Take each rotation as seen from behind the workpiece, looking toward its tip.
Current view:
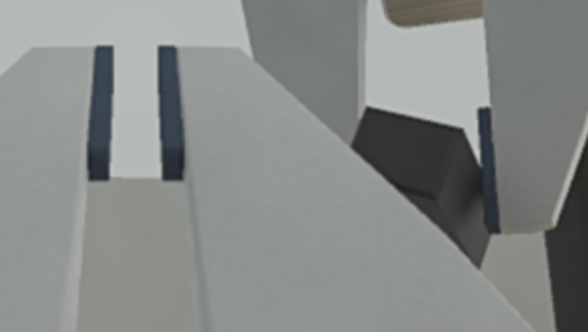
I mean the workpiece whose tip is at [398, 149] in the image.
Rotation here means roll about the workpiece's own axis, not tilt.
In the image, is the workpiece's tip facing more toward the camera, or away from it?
toward

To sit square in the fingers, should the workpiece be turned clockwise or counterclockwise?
clockwise
